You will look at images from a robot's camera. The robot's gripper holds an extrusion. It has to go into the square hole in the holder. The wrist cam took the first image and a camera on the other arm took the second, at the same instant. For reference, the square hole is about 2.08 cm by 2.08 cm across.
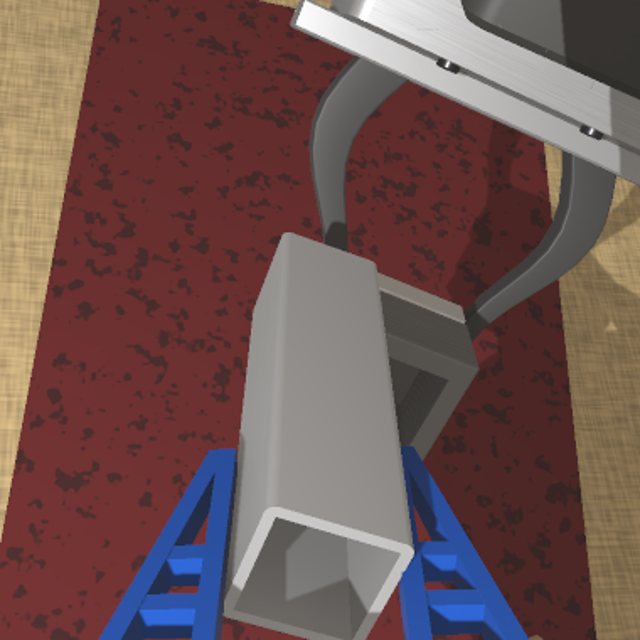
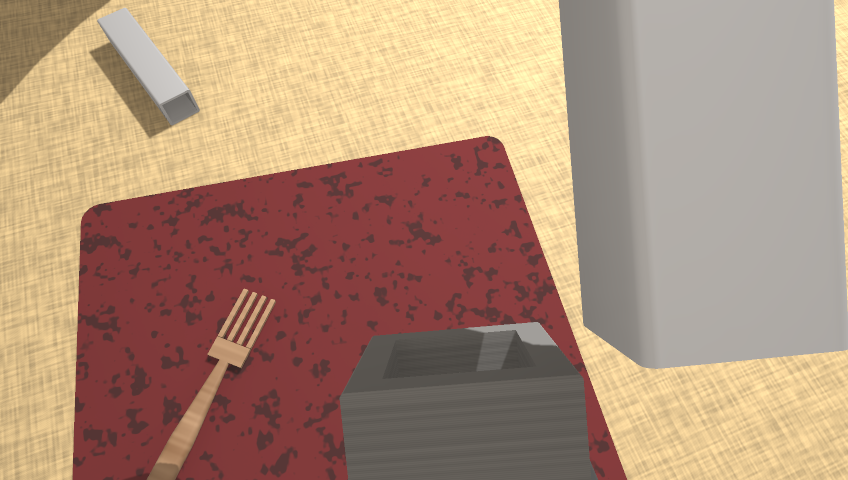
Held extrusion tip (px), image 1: (314, 289)
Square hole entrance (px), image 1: (385, 400)
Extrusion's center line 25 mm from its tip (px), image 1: (314, 351)
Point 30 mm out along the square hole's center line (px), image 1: (395, 482)
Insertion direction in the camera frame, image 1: [0.00, -0.54, 0.84]
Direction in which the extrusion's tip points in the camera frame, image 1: [0.00, -0.54, 0.84]
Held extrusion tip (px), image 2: (696, 334)
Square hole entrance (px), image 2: (456, 351)
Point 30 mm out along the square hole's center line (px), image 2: (439, 155)
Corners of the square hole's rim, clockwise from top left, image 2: (395, 340), (515, 329), (536, 366), (382, 379)
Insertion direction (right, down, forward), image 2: [0.09, 0.99, 0.06]
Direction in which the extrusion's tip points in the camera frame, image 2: [0.09, 0.99, 0.06]
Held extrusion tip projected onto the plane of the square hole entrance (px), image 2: (699, 383)
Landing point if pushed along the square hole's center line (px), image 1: (313, 277)
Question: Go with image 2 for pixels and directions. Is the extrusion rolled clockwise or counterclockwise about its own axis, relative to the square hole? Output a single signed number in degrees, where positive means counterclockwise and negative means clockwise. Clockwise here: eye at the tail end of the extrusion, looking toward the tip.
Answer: 2.9
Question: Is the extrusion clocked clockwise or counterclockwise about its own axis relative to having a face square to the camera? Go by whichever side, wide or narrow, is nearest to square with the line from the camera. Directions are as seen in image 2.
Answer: Counterclockwise
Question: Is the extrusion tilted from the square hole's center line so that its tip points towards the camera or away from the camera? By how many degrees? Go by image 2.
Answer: 0.0 deg
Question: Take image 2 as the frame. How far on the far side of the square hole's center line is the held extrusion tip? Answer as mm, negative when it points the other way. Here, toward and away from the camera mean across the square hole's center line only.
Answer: -16
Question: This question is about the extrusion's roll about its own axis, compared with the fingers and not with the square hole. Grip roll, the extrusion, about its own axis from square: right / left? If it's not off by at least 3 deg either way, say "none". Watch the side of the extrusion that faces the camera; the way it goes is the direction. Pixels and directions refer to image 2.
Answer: Left
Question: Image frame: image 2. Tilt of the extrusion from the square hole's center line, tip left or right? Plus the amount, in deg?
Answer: 0.0 deg
